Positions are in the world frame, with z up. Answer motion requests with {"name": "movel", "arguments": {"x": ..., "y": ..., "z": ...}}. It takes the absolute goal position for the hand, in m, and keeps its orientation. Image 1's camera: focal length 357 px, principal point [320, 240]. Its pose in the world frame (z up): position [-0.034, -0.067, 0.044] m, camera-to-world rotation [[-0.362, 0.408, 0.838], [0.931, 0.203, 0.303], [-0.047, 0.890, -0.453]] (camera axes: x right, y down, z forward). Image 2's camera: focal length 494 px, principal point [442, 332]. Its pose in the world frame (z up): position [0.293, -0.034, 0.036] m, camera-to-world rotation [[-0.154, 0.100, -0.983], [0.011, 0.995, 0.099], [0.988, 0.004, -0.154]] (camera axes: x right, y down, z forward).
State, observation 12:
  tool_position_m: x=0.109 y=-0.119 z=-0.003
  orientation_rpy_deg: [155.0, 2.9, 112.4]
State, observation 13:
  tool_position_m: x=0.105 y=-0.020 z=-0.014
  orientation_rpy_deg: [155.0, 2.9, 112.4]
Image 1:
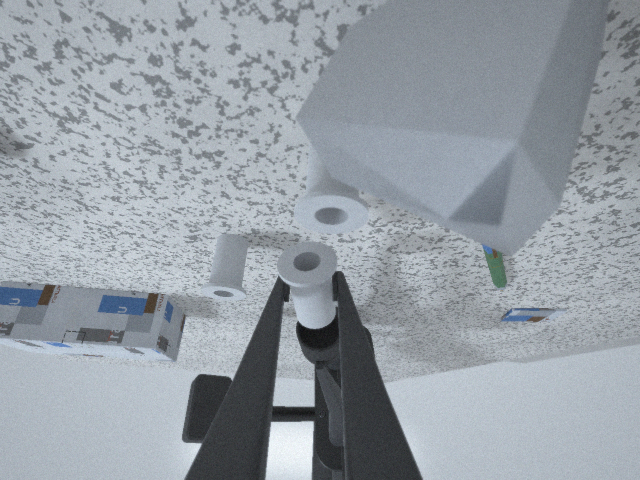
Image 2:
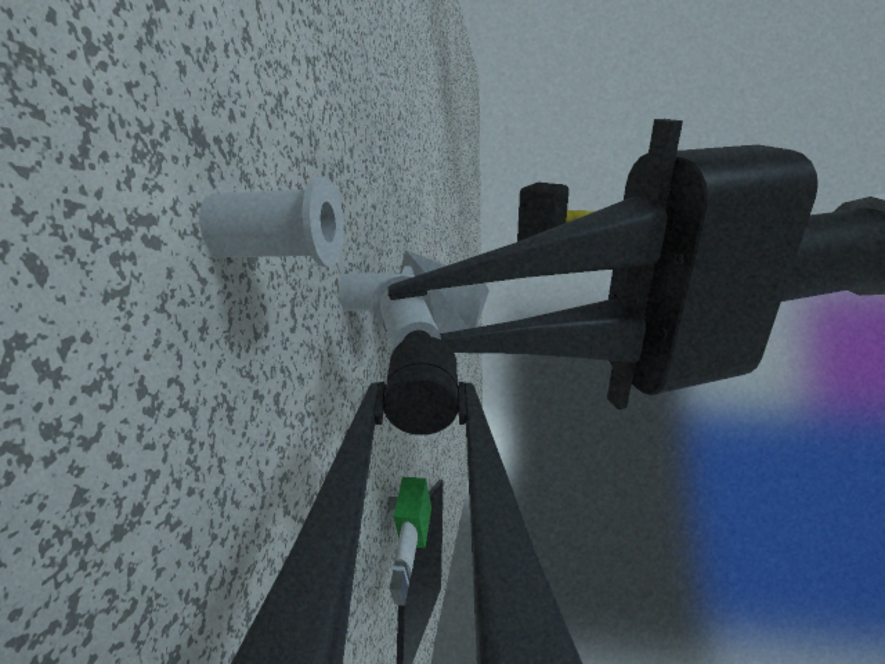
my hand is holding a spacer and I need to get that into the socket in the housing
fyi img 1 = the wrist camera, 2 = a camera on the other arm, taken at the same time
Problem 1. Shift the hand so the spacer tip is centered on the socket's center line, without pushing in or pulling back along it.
{"name": "movel", "arguments": {"x": 0.104, "y": -0.019, "z": -0.011}}
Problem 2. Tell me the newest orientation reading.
[155.0, 2.9, 112.4]
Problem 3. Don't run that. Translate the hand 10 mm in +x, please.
{"name": "movel", "arguments": {"x": 0.115, "y": -0.020, "z": -0.014}}
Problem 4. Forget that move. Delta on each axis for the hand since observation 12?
x=-0.004 y=0.099 z=-0.011
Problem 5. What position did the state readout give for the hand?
x=0.105 y=-0.020 z=-0.014
